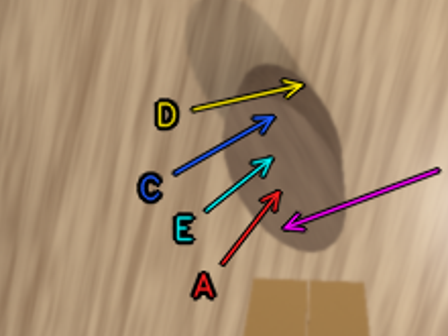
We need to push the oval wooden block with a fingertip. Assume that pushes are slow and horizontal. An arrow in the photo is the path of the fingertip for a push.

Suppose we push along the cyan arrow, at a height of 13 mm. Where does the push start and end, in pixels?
From (206, 210) to (270, 159)

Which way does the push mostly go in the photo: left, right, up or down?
right

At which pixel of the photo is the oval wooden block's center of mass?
(288, 152)

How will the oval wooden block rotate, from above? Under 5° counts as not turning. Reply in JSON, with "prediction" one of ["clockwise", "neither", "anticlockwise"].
{"prediction": "neither"}
